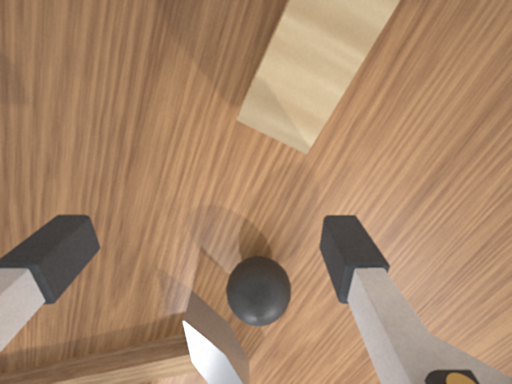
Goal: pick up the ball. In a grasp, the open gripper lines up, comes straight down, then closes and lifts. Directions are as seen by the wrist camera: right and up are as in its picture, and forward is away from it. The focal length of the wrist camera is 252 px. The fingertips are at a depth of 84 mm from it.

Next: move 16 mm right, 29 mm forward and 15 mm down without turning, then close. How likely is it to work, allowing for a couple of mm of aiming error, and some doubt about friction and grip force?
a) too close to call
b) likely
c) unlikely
c

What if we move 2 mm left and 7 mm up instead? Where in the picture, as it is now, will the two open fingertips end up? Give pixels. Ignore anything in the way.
(89, 212) and (314, 213)

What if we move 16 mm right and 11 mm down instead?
(144, 265) and (368, 265)

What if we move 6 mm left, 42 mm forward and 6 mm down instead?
(138, 231) and (288, 232)

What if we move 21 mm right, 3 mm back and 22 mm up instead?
(157, 163) and (388, 164)

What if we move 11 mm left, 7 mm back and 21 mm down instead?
(45, 303) and (290, 303)

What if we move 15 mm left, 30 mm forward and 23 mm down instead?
(105, 273) and (272, 272)
